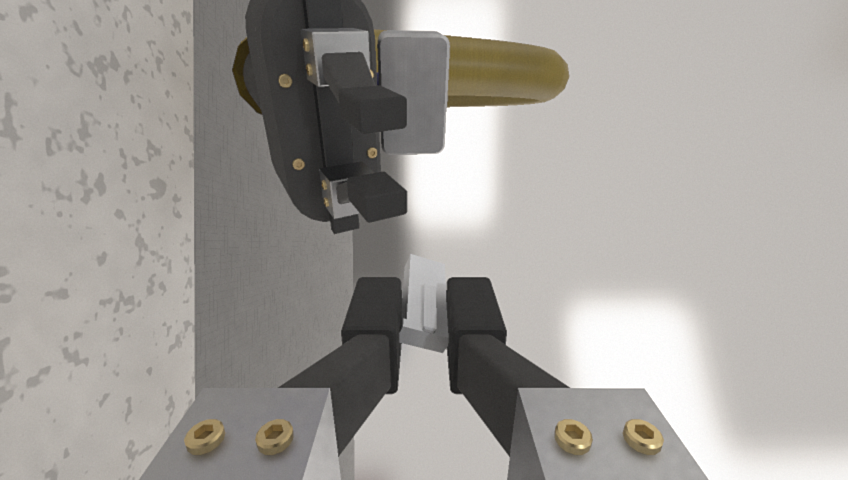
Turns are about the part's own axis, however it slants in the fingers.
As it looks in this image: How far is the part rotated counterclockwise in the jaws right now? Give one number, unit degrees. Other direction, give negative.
-21

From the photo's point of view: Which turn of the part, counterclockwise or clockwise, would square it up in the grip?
counterclockwise

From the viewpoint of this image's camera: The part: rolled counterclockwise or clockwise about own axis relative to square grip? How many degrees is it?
21° clockwise
